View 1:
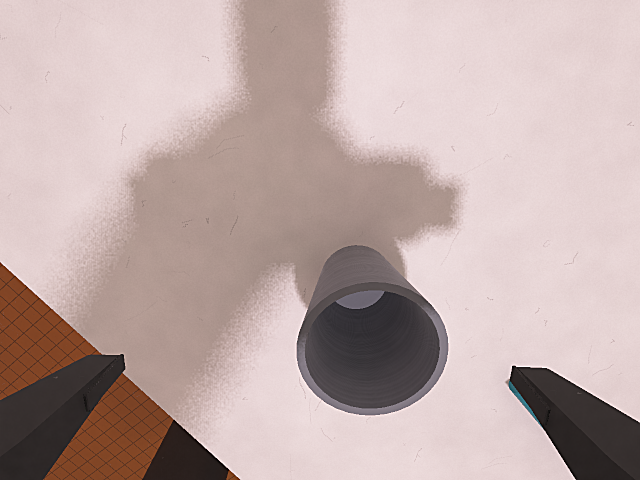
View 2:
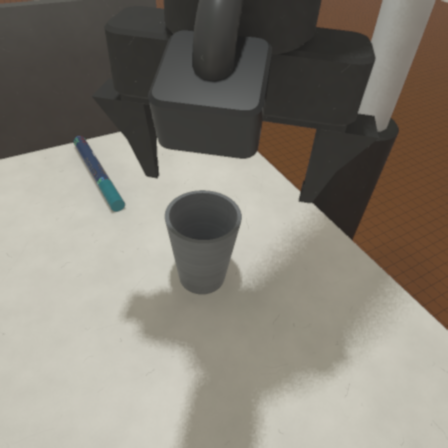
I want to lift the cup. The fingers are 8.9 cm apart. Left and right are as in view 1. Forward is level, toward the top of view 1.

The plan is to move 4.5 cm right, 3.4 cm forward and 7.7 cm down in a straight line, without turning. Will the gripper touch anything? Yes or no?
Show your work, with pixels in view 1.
Path of the gripper's tip: (317, 367) to (432, 177)
Height above the table: 13.8 cm to 6.1 cm
Nothing is in the way.
Answer: No
